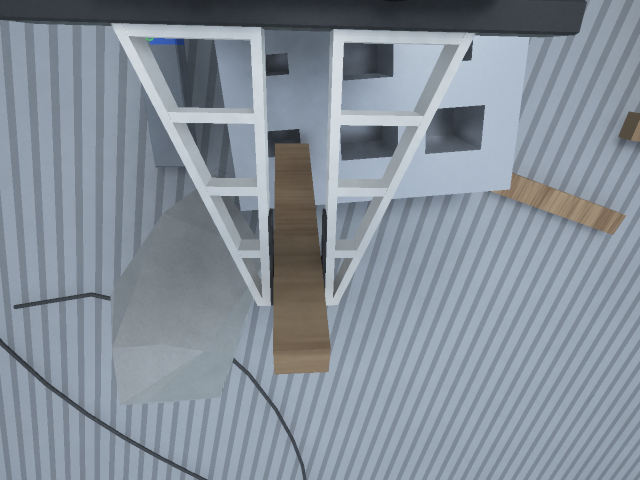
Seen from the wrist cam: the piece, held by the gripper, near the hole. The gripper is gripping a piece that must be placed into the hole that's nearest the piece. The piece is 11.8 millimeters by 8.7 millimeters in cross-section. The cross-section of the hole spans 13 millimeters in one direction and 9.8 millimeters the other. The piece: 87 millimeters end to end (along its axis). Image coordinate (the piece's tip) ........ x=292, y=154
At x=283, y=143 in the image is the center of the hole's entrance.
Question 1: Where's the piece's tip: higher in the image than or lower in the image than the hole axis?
lower
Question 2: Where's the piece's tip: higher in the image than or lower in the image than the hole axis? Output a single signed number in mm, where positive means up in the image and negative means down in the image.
-2.0
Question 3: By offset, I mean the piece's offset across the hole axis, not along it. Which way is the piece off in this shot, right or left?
It's off to the right.
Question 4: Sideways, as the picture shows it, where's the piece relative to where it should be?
Too far right
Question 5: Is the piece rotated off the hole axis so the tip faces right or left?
left
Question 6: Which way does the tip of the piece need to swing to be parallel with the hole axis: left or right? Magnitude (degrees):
2° right
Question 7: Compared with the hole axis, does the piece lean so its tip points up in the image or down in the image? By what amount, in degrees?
18° up
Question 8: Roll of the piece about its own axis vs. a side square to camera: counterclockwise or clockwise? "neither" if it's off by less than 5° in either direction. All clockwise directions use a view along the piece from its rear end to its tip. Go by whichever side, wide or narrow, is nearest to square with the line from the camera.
neither
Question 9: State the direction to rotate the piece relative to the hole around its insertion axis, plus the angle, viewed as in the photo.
counterclockwise, 5°
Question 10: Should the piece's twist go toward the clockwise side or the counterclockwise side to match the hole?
counterclockwise
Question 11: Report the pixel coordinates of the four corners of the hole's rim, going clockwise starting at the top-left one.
x=264, y=131, x=299, y=128, x=301, y=154, x=268, y=157
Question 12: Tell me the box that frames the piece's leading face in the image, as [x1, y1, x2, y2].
[275, 143, 308, 164]
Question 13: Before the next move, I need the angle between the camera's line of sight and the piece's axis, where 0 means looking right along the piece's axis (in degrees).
30
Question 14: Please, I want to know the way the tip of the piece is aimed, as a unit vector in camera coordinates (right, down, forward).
[-0.07, -0.68, 0.73]
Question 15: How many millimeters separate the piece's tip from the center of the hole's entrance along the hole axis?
Hard to tell from nearly end-on: probably 2 to 20 mm. A look from the side would help.
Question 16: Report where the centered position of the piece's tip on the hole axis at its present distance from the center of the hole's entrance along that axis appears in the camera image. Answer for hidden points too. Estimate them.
x=282, y=148
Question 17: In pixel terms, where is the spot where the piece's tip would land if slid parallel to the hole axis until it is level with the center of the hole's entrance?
x=292, y=148
